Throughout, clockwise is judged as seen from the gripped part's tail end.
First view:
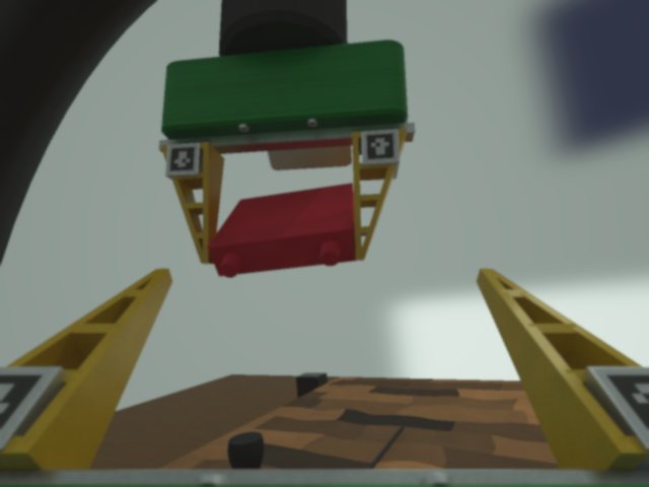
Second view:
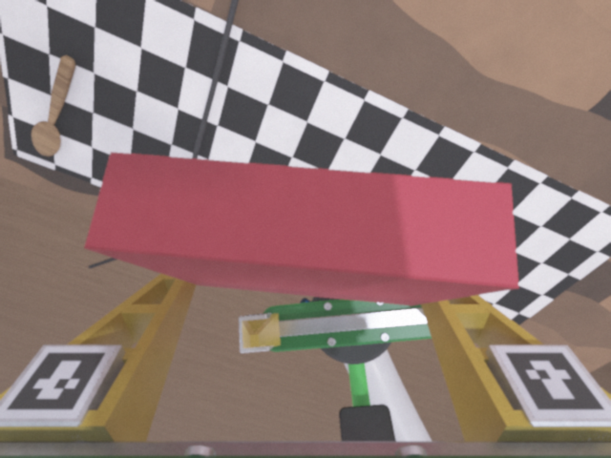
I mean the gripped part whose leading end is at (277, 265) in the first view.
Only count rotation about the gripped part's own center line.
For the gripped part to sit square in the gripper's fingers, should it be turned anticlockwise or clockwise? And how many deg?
Anticlockwise, 5.4°
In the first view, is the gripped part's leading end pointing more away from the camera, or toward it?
Toward
